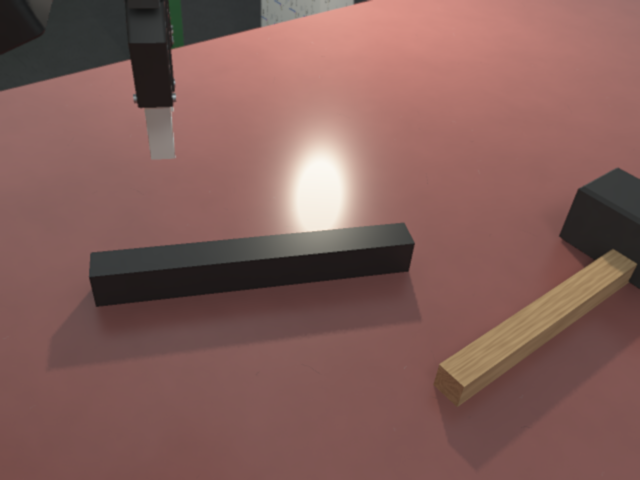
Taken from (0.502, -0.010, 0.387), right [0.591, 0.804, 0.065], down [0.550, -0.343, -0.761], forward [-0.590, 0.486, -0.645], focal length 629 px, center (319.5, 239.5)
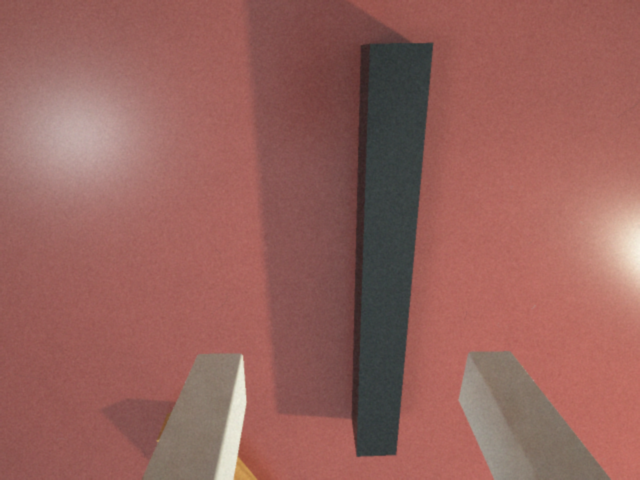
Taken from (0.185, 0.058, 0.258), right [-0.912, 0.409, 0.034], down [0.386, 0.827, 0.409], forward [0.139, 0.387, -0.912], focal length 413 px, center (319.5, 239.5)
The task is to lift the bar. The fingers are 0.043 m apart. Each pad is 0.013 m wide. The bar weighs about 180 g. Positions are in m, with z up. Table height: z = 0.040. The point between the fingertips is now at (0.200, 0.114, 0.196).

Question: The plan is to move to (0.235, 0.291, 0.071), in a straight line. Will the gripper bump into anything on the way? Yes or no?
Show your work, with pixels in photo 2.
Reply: Path of the gripper's tip: (355, 378) to (386, 448)
Height above the table: 0.156 m to 0.031 m
Nothing is in the way.
Answer: No
